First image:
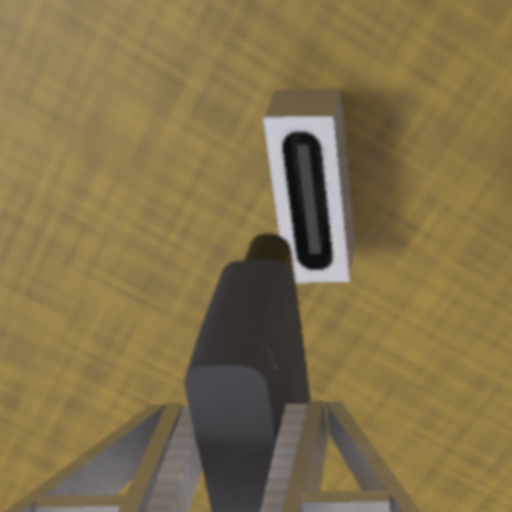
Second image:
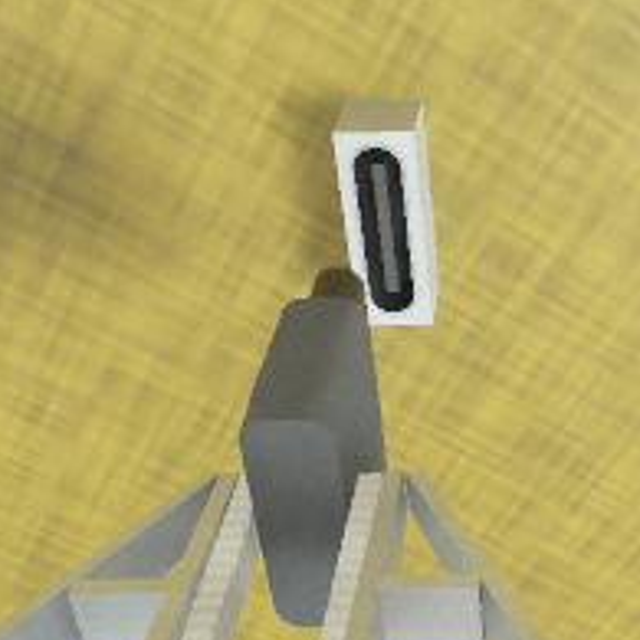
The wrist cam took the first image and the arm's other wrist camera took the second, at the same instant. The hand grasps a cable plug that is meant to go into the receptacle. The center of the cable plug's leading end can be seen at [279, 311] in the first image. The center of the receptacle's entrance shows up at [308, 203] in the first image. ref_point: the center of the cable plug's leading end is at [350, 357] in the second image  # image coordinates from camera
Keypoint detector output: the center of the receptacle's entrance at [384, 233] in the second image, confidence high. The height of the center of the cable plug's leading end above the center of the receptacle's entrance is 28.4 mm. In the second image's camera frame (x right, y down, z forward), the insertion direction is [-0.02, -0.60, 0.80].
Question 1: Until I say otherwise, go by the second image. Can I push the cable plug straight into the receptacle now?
Yes. It's lined up and straight, so push it straight in.

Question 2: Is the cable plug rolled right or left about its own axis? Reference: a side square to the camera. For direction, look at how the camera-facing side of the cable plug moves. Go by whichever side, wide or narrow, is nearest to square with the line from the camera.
left
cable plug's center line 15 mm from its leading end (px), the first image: [259, 385]
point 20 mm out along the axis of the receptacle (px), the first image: [288, 275]
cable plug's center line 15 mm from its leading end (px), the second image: [326, 443]
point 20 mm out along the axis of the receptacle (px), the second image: [362, 316]
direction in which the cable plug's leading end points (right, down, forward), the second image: [-0.02, -0.60, 0.80]
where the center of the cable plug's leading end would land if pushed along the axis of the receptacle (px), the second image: [384, 233]
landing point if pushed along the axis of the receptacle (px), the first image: [308, 203]
